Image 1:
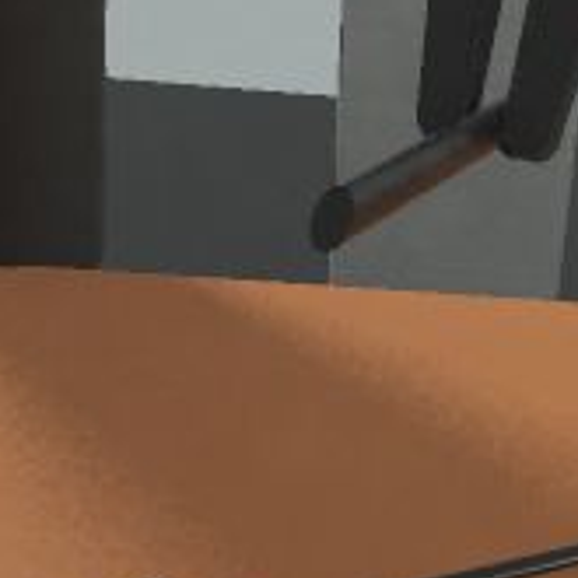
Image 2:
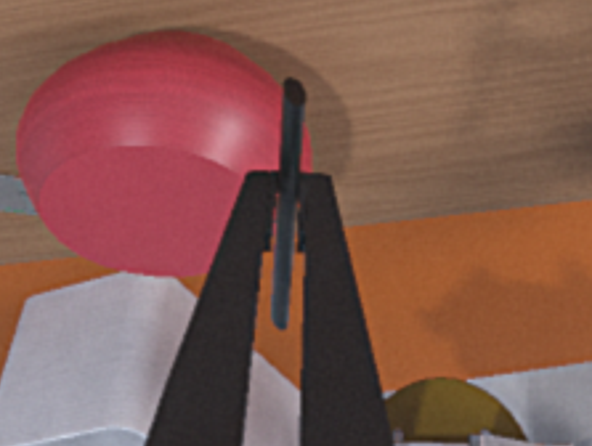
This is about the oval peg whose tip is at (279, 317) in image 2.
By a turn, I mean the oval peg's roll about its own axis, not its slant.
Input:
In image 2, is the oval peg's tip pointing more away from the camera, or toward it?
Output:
Away
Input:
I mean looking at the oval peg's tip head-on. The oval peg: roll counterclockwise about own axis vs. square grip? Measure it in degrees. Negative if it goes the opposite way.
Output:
-19.9
